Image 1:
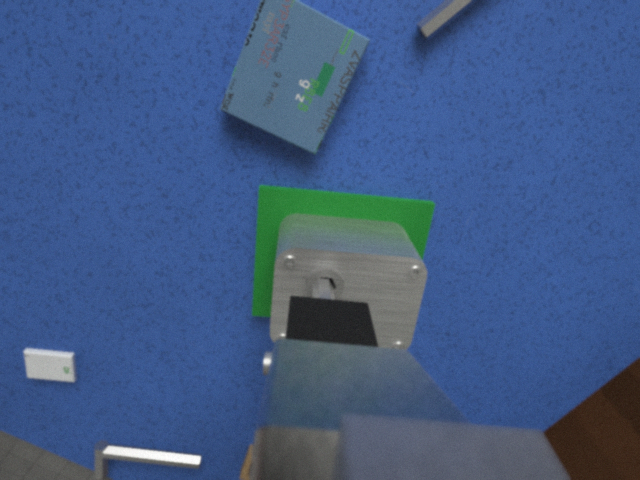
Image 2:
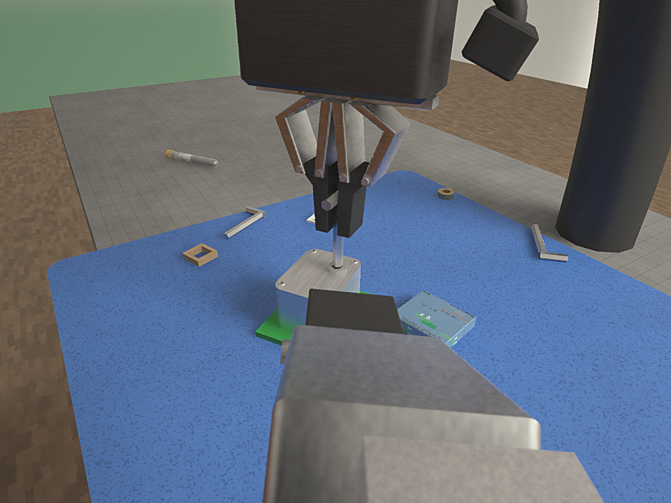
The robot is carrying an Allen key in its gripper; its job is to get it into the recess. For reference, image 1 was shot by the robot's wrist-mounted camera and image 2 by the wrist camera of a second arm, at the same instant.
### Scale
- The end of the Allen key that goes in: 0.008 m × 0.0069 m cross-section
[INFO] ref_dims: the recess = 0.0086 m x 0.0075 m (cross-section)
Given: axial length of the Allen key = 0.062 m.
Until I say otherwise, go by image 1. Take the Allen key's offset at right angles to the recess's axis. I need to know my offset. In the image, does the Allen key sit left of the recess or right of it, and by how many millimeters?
Left of it, 1.0 mm
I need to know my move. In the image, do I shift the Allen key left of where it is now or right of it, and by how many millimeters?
Right of it, 1.0 mm
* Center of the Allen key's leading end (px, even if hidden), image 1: [322, 286]
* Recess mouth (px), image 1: [325, 286]
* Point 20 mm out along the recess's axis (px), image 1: [328, 315]
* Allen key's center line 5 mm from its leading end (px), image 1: [323, 292]
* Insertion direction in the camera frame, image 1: [-0.03, -0.40, 0.92]
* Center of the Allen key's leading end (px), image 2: [337, 265]
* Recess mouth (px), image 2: [337, 266]
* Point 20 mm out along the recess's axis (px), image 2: [337, 243]
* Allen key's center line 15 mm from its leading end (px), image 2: [338, 248]
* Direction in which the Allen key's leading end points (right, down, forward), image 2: [-0.02, 0.85, 0.53]
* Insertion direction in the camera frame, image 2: [0.00, 0.85, 0.53]
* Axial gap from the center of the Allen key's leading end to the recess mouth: 0.2 mm
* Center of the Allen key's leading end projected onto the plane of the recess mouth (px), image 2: [337, 265]
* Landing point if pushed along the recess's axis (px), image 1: [322, 285]
